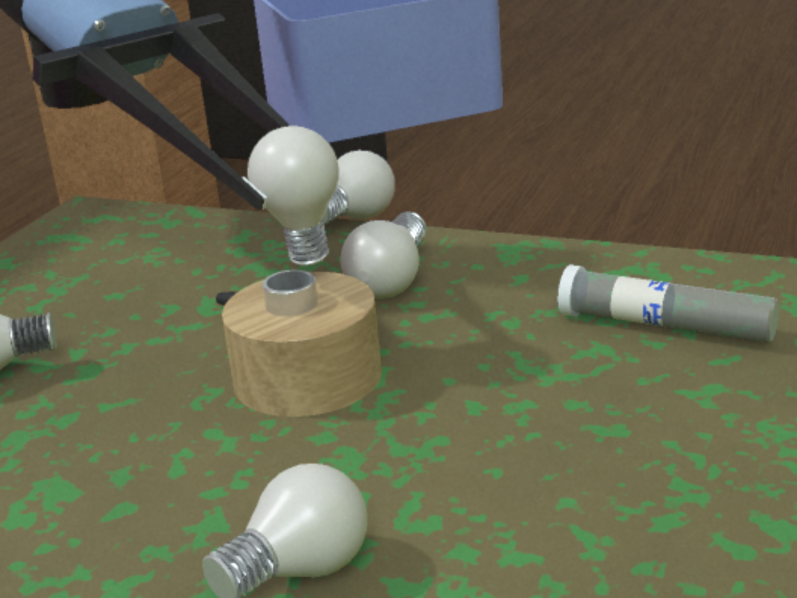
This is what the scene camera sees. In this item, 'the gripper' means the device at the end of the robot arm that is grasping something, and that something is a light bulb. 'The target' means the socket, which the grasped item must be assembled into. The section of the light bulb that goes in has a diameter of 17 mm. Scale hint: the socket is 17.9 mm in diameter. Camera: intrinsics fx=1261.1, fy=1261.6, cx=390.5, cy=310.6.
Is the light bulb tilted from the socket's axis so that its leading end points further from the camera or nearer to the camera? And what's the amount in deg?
5 deg further
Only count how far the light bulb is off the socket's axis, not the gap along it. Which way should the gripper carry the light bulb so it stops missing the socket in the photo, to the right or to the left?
It should carry it to the left.
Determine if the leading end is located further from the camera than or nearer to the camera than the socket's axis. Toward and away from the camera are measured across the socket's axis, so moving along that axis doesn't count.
Further
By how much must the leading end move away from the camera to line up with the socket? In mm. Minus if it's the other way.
-17.1
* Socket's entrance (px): (288, 280)
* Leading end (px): (309, 255)
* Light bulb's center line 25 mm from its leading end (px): (299, 201)
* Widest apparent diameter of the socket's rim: 44 px
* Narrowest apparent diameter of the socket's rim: 19 px
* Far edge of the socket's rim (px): (287, 271)
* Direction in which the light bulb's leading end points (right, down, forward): [0.13, 0.84, 0.53]
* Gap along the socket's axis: 2.4 mm
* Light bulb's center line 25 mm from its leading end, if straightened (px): (302, 199)
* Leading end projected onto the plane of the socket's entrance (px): (309, 260)
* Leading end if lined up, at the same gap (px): (287, 275)
